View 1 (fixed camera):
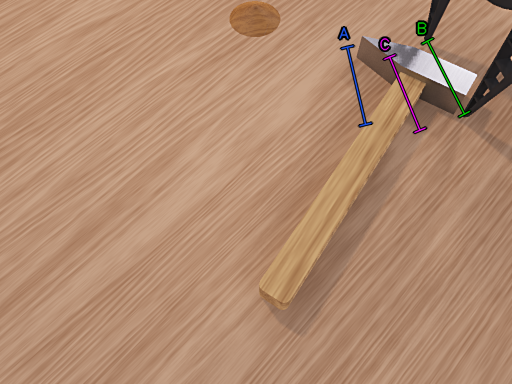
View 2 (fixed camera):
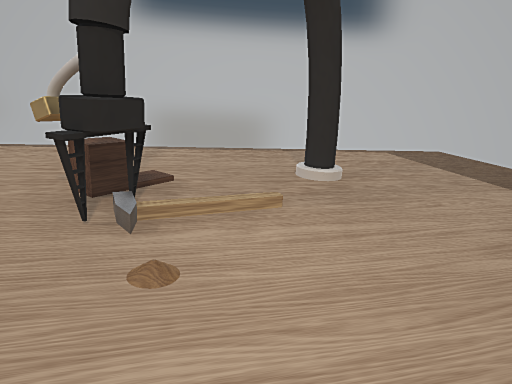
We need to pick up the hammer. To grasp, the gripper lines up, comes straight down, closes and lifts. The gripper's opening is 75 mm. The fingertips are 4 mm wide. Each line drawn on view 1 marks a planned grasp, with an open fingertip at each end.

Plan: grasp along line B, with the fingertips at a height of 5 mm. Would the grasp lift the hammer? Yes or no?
No
